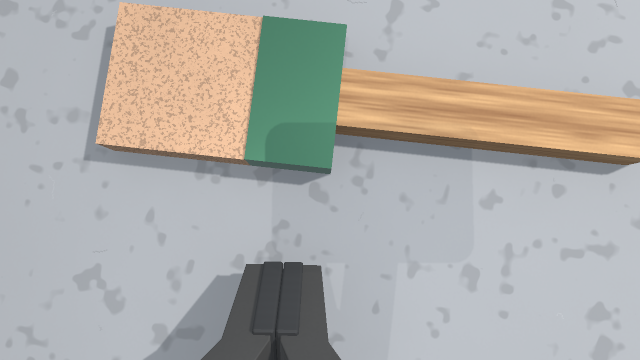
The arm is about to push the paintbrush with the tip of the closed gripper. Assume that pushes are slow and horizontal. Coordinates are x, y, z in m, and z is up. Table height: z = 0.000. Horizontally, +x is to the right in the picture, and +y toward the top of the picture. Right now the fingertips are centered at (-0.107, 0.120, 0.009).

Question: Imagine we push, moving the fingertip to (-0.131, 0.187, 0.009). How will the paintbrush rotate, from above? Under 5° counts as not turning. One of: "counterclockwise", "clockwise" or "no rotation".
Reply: clockwise

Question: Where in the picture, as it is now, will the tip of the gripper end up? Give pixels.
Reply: (211, 70)

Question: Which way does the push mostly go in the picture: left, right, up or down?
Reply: up

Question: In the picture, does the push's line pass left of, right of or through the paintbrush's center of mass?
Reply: Left of it
